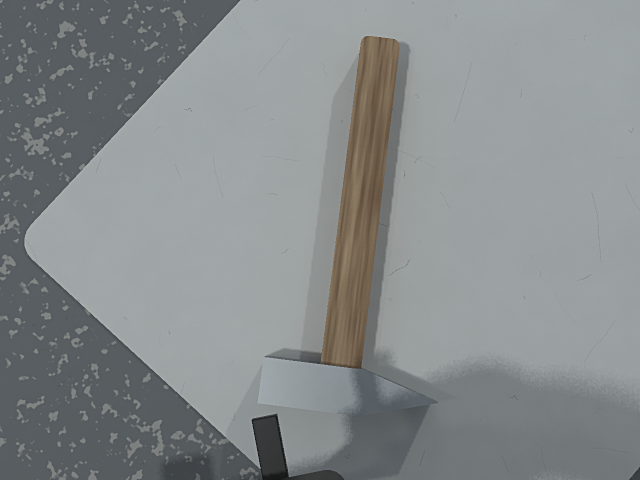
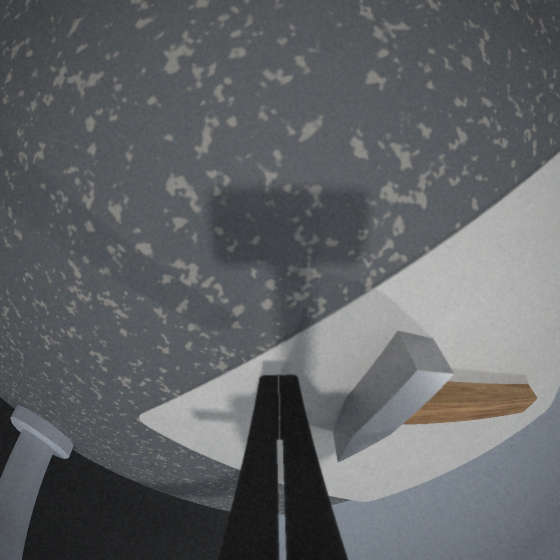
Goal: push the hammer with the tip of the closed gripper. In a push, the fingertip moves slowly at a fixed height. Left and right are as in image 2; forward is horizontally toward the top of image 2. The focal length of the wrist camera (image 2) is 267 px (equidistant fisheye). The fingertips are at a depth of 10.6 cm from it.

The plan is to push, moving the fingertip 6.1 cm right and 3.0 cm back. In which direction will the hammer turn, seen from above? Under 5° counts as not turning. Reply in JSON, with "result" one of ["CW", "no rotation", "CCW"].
{"result": "no rotation"}

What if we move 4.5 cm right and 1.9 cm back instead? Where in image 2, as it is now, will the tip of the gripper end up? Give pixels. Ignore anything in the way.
(371, 395)
